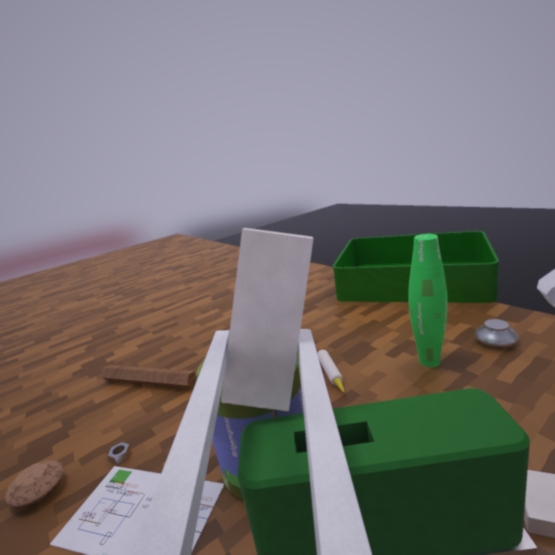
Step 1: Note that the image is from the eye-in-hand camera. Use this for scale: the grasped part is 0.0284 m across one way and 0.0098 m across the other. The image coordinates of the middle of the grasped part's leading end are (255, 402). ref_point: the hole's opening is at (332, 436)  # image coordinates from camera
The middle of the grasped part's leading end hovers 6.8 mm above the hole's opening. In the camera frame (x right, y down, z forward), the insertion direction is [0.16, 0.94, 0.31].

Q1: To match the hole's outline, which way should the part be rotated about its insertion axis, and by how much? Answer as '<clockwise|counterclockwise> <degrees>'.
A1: counterclockwise 2

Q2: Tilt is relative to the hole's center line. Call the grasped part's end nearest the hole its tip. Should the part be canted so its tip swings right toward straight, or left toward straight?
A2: Right

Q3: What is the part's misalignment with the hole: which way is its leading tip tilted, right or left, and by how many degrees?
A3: Left, 17 degrees

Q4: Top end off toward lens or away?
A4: away

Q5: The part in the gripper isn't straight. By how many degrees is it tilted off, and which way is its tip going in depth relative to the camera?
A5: 12°, tip toward the camera

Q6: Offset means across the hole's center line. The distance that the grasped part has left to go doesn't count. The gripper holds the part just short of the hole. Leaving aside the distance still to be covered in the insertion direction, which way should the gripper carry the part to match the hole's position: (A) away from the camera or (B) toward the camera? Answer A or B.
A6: B

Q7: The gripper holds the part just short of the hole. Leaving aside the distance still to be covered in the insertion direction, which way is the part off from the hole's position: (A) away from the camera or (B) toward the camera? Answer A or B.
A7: A

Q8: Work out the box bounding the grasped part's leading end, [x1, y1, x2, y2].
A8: [222, 393, 287, 411]

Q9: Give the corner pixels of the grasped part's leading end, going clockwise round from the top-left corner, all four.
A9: (225, 393), (286, 402), (287, 411), (222, 402)

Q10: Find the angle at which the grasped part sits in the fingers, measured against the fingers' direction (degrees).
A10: 108

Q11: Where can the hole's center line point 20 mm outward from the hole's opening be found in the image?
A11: (326, 393)

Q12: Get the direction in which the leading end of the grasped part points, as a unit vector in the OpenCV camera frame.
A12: [-0.13, 0.99, 0.09]

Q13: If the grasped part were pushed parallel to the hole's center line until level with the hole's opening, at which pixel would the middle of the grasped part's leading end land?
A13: (258, 415)
